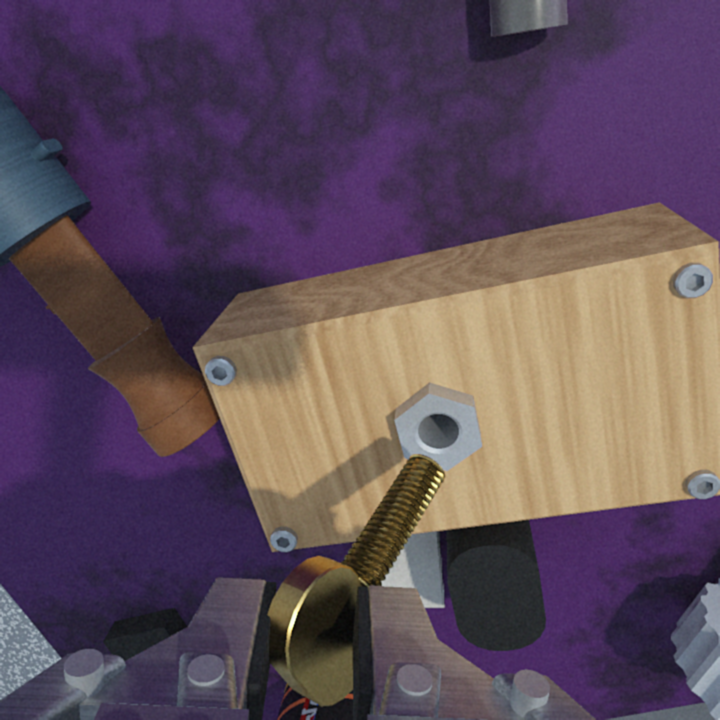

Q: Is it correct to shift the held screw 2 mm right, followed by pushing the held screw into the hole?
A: Not yet. Tilt the held screw's tail end 26° right and 23° to the near side, pivoting on its tip. Then make that move, and push it straight in.
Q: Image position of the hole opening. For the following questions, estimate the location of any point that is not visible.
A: x=438, y=433
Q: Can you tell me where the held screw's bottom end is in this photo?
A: x=427, y=467
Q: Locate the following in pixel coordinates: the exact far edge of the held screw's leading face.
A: x=430, y=479
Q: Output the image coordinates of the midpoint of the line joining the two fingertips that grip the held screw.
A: x=315, y=611
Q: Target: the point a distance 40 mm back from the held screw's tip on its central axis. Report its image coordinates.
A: x=308, y=659
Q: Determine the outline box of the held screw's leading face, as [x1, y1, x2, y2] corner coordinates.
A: [409, 453, 445, 480]
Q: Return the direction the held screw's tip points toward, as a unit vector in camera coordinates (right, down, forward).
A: [0.52, -0.65, 0.55]
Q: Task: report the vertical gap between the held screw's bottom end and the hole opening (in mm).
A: 12 mm
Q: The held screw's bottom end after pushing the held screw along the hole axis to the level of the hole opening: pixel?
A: x=428, y=433
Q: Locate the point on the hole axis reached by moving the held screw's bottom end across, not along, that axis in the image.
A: x=438, y=467
